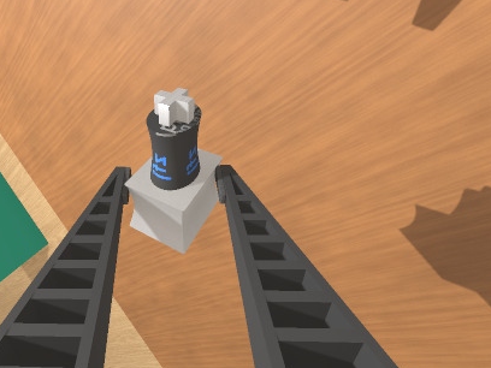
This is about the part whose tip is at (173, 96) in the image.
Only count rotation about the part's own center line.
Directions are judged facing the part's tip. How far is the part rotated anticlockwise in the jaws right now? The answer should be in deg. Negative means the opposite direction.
-31.3
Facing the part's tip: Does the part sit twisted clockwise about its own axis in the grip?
Yes
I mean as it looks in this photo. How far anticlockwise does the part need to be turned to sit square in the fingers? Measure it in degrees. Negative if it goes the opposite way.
31.3
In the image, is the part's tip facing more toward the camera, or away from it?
Toward
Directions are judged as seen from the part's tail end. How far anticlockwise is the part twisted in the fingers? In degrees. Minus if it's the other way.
31.3
